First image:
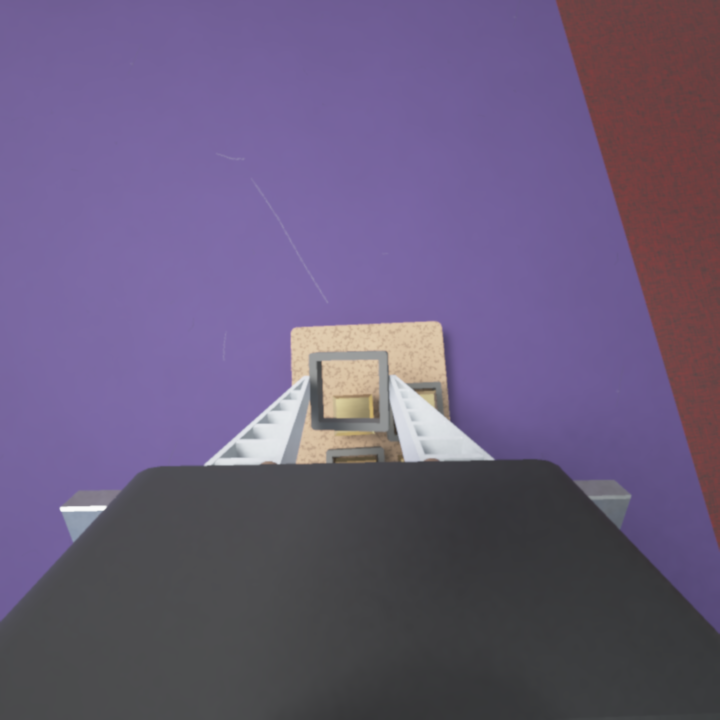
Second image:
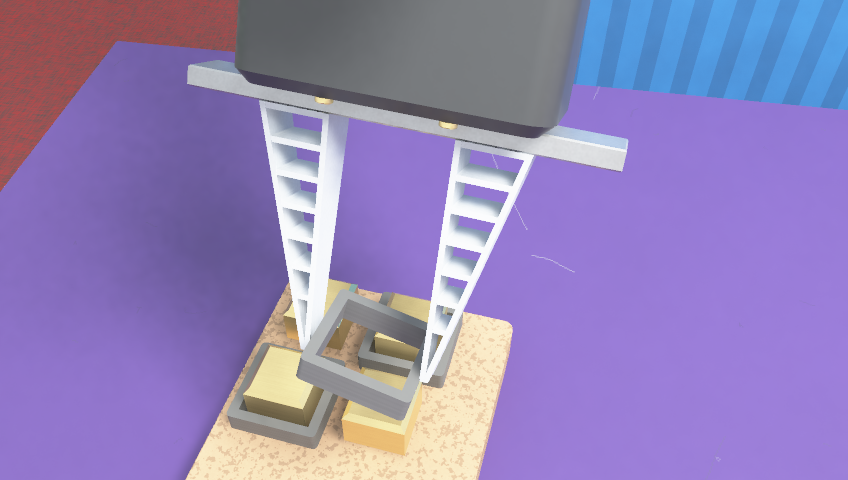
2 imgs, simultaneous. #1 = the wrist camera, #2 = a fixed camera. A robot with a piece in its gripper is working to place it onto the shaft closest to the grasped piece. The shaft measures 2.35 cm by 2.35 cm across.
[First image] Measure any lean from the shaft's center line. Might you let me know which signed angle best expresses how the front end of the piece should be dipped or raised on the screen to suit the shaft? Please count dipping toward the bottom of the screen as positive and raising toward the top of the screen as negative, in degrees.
+12°
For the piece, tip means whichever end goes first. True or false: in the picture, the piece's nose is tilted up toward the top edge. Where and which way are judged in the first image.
True
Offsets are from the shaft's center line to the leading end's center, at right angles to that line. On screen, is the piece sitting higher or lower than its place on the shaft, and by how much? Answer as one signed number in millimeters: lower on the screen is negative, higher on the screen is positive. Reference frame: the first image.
+13 mm
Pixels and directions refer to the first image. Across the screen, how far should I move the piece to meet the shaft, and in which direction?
1 mm to the right
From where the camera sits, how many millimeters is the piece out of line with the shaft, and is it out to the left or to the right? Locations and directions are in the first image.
1 mm, to the left
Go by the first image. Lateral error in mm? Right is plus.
-1 mm
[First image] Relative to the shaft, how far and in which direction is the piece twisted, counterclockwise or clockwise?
It's twisted 2° clockwise.
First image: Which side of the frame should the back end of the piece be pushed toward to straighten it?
Right
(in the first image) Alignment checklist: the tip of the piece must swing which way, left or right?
left
